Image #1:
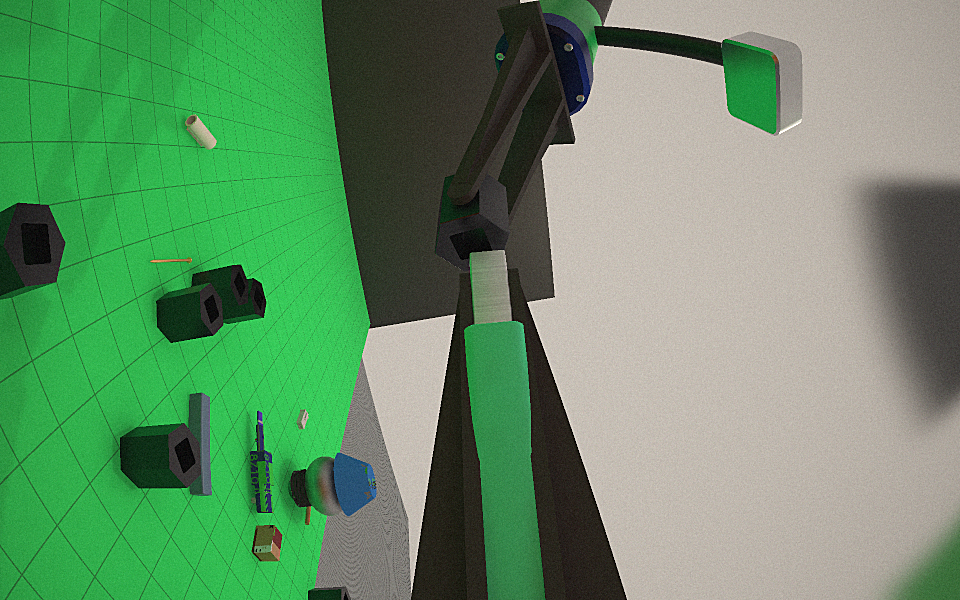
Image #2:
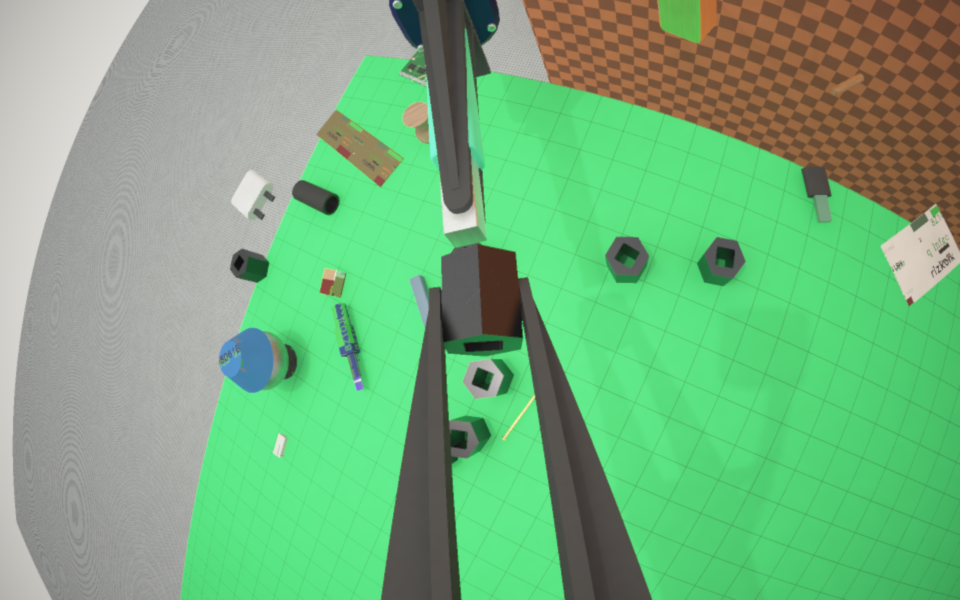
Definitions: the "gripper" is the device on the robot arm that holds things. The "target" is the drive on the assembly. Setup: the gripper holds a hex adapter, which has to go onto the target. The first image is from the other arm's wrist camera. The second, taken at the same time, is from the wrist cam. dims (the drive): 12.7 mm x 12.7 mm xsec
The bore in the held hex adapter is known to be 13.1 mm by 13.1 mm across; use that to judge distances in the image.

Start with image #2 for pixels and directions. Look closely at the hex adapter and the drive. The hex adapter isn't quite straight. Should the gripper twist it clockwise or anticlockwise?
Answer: anticlockwise
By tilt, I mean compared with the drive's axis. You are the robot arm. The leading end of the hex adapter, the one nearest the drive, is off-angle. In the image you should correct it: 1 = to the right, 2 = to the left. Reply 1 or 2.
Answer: 2
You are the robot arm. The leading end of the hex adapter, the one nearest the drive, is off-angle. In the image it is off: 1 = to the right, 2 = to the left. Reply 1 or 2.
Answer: 1
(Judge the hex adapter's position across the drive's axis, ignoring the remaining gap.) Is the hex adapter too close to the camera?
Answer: No.
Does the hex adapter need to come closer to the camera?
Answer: Yes.
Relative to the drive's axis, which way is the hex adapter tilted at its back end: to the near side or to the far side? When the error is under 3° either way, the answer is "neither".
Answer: neither
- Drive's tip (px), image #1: (487, 263)
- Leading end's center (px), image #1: (471, 244)
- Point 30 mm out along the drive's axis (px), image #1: (483, 211)
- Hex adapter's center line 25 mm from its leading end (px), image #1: (472, 204)
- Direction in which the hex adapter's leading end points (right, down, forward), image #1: [0.01, 0.75, -0.66]
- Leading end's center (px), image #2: (479, 262)
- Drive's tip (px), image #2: (466, 237)
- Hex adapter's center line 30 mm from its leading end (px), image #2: (483, 343)
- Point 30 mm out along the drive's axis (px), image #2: (474, 317)
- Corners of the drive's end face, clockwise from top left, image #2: (443, 233), (478, 225), (487, 240), (455, 247)
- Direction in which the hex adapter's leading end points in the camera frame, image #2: [-0.05, -0.93, 0.35]
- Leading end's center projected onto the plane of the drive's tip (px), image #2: (477, 241)
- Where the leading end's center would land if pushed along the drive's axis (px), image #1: (472, 260)
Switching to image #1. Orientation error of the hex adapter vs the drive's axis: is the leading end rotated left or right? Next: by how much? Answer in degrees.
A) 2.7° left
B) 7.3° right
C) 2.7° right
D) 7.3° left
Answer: A
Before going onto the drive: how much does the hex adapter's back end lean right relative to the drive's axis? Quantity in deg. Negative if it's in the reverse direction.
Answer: +2.7
